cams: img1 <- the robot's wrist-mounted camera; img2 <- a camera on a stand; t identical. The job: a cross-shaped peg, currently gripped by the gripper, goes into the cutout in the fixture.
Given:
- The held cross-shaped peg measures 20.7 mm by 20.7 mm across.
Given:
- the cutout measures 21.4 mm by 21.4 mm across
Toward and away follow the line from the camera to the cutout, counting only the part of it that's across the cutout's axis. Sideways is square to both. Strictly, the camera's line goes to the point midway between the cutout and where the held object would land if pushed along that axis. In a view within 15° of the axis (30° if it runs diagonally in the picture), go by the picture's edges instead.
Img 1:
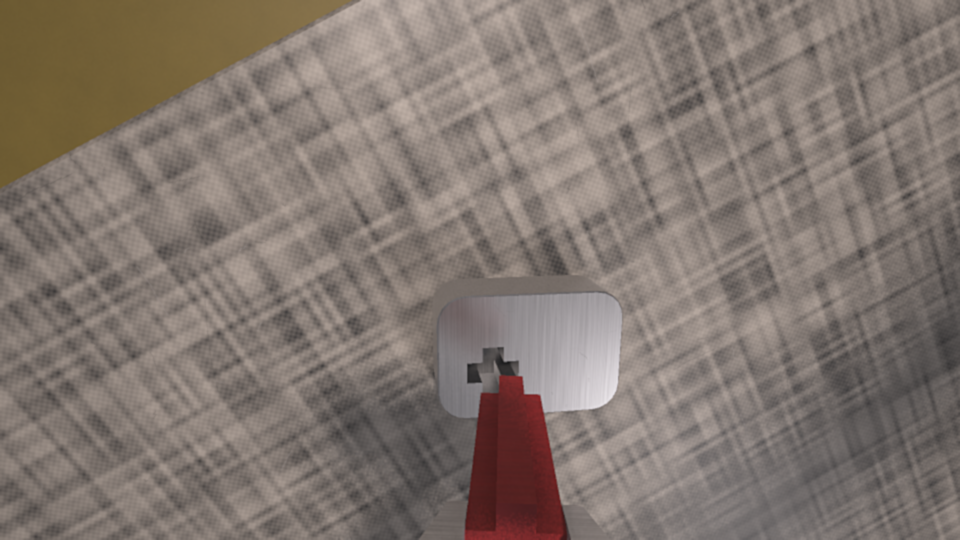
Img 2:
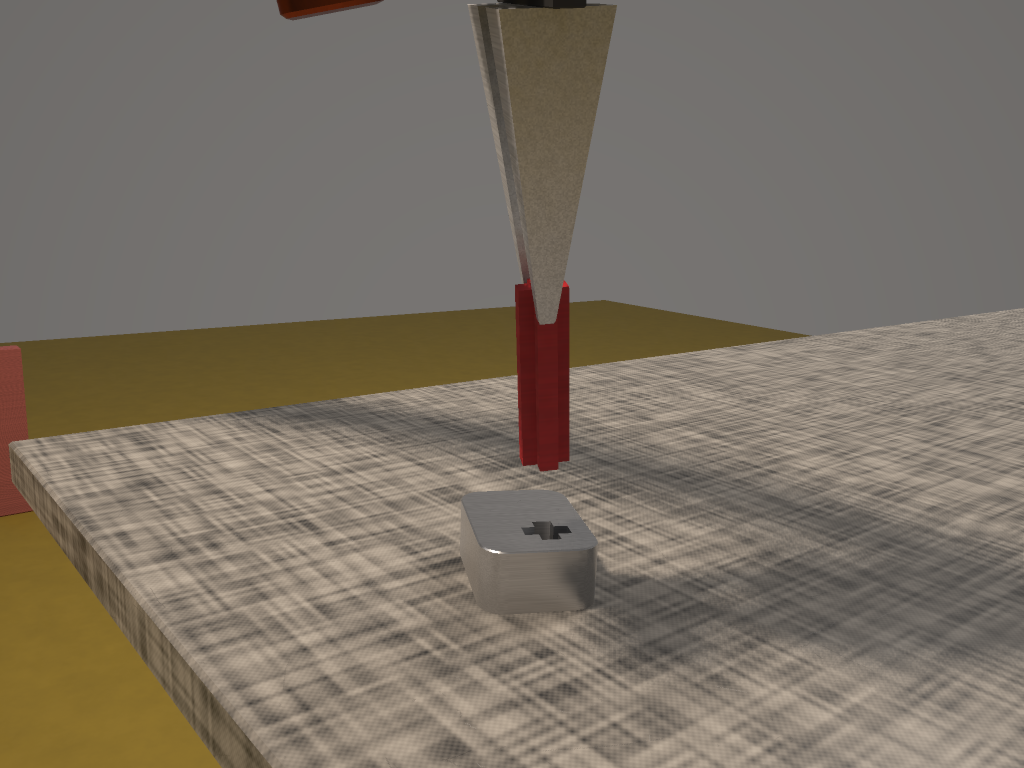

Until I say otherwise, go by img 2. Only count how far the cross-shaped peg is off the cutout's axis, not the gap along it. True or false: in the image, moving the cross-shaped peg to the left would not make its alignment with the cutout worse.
False

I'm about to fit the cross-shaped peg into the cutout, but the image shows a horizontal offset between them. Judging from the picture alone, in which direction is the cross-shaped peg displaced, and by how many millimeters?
Left, 2.3 mm.

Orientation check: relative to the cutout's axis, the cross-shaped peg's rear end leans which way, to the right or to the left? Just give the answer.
Left

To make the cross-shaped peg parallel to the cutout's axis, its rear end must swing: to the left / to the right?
Right

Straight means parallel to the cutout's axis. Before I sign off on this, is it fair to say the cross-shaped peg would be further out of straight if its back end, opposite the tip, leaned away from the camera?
No
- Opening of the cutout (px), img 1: (493, 372)
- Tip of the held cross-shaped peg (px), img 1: (510, 404)
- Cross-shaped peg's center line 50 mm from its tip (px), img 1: (512, 477)
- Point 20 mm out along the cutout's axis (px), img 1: (502, 393)
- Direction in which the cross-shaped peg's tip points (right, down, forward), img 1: [0.04, -0.14, 0.99]
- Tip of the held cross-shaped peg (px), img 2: (544, 459)
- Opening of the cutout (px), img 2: (546, 530)
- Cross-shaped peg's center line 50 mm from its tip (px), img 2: (542, 353)
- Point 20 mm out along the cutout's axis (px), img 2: (548, 487)
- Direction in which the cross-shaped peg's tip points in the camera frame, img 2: [0.03, 0.91, 0.41]
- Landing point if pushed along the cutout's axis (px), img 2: (541, 530)
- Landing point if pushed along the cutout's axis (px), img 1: (493, 366)
